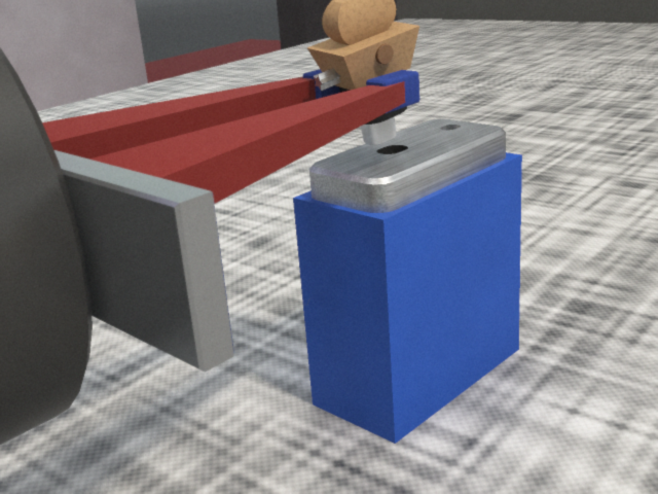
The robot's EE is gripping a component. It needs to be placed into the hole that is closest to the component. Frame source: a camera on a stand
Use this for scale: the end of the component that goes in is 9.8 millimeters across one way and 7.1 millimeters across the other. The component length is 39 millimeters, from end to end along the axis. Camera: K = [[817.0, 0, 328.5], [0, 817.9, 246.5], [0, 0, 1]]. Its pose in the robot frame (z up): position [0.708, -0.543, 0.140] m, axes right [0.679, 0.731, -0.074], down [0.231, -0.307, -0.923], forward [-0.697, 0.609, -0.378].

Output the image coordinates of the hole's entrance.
[392, 149]
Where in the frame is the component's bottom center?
[380, 138]
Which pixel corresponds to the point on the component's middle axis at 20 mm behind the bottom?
[368, 67]
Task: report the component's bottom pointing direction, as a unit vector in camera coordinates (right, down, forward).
[0.19, 0.85, 0.49]
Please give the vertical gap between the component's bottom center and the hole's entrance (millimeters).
6
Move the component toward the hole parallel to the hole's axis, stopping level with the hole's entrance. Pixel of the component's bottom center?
[381, 158]
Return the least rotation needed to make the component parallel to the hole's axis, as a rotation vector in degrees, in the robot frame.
[-10, -1, 0]
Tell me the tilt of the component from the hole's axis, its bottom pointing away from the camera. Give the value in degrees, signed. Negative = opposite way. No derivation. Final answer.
8
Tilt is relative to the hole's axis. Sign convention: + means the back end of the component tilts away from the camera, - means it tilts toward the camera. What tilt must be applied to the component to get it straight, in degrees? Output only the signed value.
+8
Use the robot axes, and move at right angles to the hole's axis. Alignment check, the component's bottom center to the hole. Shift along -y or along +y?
+y
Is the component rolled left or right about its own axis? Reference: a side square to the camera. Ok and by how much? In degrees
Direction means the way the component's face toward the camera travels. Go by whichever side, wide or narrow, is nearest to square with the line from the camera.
34° right
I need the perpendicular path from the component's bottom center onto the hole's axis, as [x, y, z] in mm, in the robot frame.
[-3.4, 8.1, 0.0]
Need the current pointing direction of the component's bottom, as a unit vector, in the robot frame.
[-0.02, 0.17, -0.98]
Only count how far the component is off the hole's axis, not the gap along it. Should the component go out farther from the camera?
Yes
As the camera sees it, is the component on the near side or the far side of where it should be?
the near side
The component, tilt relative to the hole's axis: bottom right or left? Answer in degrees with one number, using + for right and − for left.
6
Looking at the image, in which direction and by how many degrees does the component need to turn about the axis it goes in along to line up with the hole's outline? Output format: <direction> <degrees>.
counterclockwise 13
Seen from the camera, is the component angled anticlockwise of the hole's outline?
No
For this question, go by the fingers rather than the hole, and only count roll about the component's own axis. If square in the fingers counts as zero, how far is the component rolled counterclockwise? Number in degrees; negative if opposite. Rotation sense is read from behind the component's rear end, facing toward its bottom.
-13
